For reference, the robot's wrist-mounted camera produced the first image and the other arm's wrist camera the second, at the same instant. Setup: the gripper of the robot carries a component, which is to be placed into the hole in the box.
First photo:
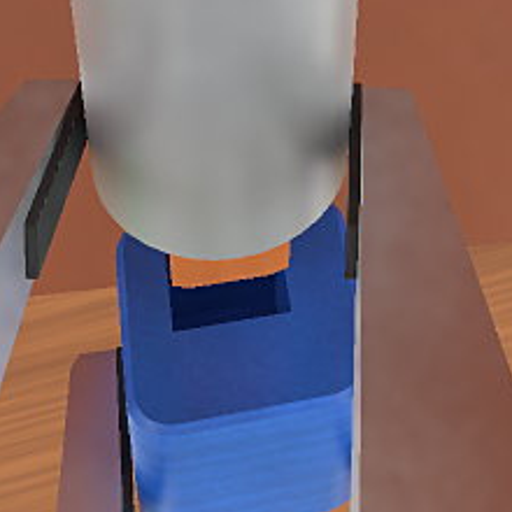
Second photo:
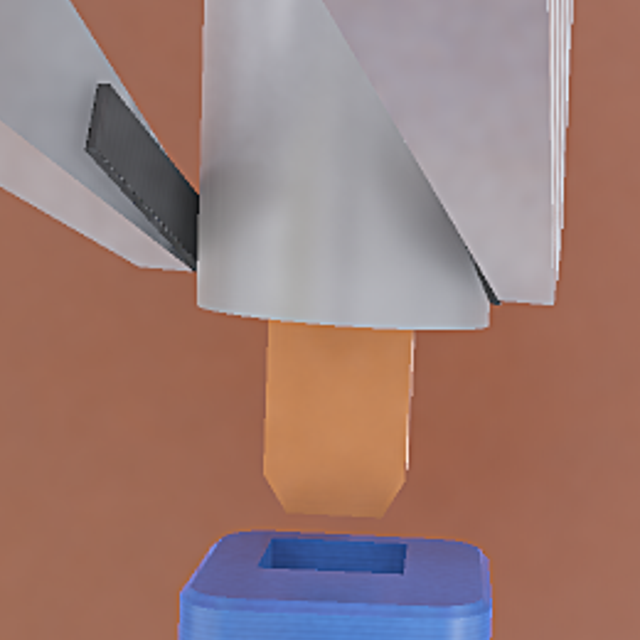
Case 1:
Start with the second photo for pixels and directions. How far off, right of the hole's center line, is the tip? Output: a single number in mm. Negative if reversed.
0.0

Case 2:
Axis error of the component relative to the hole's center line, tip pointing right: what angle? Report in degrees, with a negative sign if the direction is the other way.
0

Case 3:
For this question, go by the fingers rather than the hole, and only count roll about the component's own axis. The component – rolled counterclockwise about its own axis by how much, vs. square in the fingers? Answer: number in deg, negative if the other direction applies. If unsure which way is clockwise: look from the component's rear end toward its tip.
11

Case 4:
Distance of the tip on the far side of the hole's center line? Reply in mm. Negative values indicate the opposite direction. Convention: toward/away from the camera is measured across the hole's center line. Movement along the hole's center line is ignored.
0.0

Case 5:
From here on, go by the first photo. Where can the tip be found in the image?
[225, 249]

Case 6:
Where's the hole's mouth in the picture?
[226, 273]

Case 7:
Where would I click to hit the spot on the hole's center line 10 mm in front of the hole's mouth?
[225, 221]

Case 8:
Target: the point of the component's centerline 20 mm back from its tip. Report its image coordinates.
[222, 135]

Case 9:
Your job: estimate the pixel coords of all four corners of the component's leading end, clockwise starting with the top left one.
[183, 224], [259, 213], [268, 275], [190, 287]

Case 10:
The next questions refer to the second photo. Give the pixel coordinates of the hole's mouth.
[335, 555]

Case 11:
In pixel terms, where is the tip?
[337, 506]

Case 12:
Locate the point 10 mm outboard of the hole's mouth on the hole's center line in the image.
[340, 449]

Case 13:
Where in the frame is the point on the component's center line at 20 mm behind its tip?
[347, 289]

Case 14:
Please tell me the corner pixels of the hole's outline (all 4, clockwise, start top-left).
[272, 537], [407, 543], [403, 574], [256, 567]

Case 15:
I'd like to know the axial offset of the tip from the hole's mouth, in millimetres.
4.6

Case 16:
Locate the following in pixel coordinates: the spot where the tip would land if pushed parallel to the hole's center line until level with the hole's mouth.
[335, 555]

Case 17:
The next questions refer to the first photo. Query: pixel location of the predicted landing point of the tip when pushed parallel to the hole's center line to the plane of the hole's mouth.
[226, 272]

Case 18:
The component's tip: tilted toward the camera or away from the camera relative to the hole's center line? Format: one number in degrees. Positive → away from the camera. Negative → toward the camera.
0

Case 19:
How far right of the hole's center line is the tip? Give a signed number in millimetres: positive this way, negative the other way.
0.0
